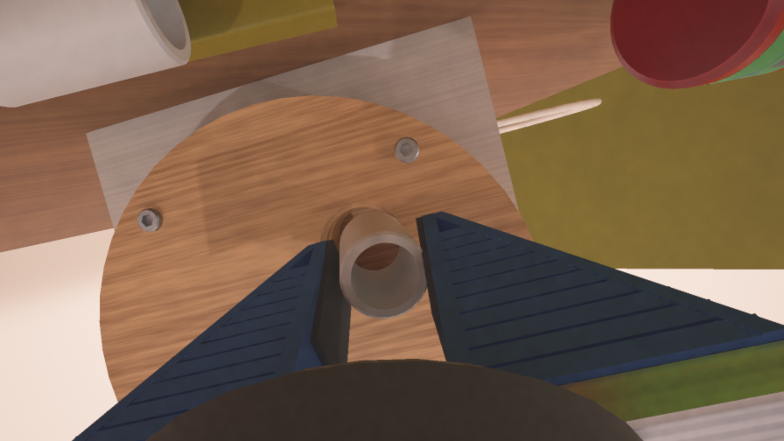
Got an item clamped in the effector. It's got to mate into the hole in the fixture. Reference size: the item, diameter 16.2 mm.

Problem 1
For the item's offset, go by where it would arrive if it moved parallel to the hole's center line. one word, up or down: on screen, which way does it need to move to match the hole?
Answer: down

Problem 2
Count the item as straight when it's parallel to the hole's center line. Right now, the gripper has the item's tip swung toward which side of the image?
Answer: Left

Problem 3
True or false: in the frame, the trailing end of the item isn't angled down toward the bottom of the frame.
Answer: False

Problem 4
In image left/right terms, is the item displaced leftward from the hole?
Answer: No

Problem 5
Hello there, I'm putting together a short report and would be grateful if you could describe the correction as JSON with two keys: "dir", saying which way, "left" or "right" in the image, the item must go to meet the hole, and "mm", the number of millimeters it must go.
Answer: {"dir": "left", "mm": 3.3}

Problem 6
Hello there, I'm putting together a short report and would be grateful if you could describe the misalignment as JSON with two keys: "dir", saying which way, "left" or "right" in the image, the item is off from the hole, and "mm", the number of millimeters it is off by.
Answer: {"dir": "right", "mm": 3.3}
